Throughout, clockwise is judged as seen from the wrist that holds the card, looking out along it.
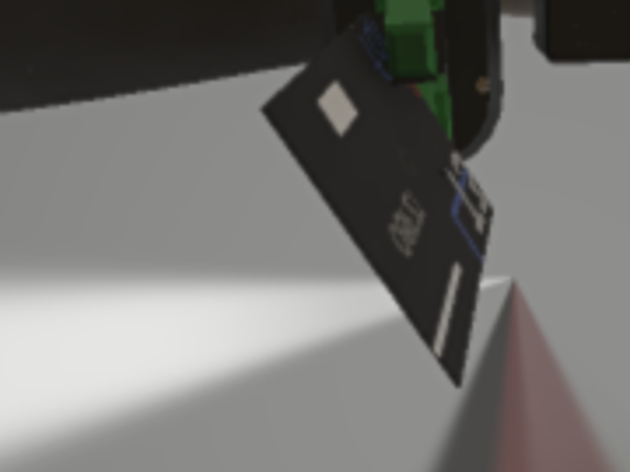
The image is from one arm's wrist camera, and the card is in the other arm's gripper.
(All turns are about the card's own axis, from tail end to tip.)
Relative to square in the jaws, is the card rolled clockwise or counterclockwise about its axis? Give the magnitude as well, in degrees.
28° clockwise
